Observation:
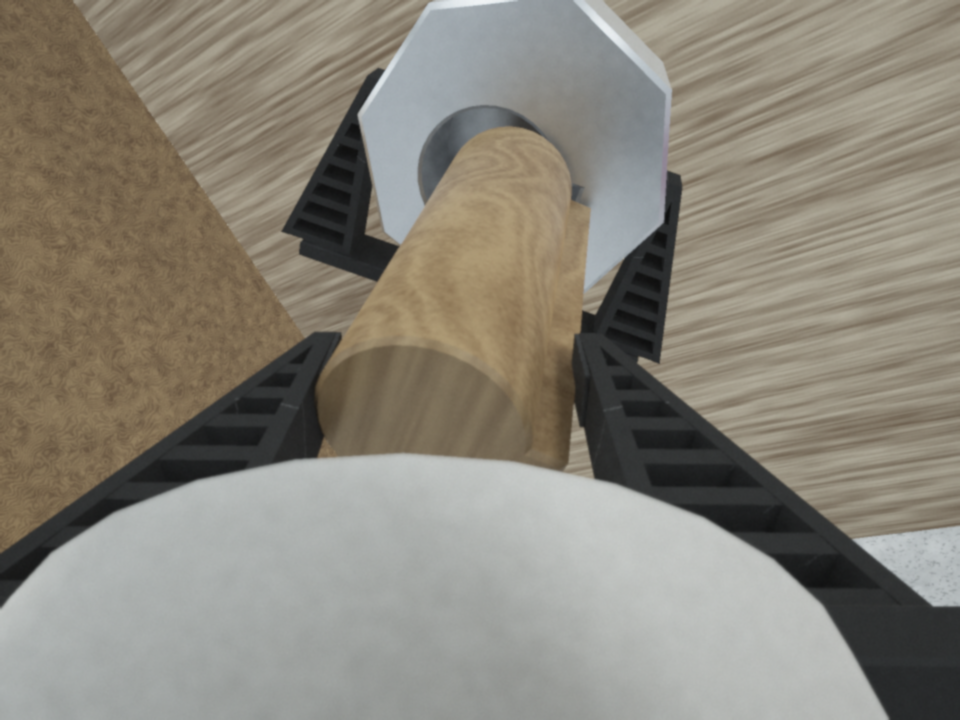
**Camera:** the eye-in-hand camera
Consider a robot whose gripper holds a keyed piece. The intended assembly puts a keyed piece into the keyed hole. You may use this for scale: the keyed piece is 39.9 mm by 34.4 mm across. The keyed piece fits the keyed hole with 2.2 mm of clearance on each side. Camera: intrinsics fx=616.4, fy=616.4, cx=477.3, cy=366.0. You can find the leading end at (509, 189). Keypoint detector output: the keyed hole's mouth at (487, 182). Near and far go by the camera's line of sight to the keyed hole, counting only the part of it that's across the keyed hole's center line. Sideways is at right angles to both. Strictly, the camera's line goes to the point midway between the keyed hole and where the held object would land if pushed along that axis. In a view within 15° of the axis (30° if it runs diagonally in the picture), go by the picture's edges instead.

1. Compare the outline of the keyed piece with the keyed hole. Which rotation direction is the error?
Clockwise
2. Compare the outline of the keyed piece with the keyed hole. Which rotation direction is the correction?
Counterclockwise
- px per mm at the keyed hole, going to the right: 3.6
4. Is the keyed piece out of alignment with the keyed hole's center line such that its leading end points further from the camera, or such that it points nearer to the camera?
nearer
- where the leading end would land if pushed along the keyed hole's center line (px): (510, 187)
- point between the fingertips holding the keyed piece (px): (458, 357)
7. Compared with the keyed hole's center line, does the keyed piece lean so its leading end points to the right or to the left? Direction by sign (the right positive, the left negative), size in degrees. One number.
-1
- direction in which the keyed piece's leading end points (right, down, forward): [0.18, -0.60, 0.78]
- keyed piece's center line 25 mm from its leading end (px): (495, 227)
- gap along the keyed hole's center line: 1.7 mm
